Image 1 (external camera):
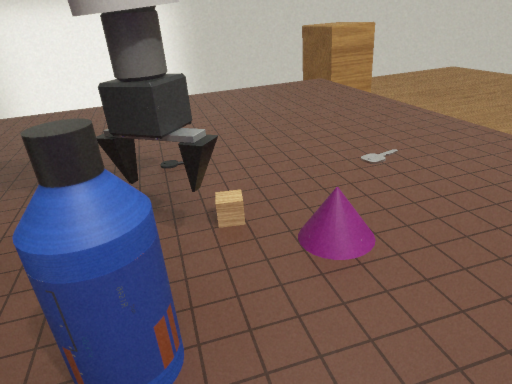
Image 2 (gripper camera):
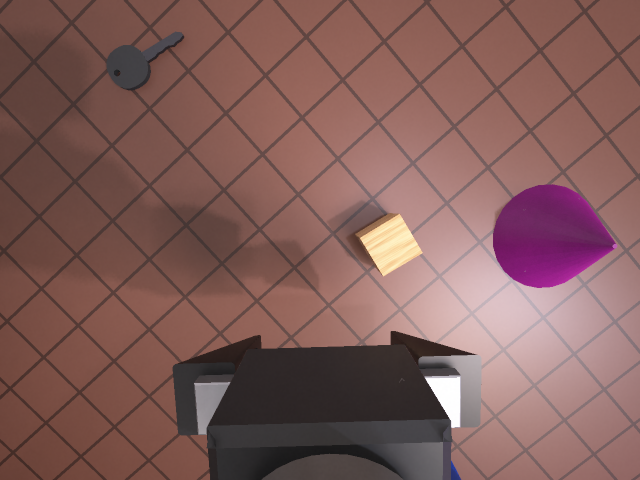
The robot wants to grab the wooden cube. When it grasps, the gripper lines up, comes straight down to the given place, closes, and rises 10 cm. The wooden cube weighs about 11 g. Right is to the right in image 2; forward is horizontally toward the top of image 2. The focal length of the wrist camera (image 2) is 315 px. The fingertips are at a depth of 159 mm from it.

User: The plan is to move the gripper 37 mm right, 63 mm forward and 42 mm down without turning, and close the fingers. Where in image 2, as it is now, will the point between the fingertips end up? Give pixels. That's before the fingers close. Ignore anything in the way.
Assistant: (385, 213)

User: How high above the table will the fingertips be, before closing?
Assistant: 11 mm

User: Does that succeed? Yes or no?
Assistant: No

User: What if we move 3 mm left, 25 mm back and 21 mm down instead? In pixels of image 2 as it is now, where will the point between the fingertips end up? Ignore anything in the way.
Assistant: (320, 368)

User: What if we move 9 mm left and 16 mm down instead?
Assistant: (309, 329)

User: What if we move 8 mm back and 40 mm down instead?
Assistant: (324, 327)

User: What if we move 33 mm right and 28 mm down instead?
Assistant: (380, 321)

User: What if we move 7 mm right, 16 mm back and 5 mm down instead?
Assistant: (339, 366)

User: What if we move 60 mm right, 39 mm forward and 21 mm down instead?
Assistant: (432, 258)

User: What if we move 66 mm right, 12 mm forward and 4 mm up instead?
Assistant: (462, 320)
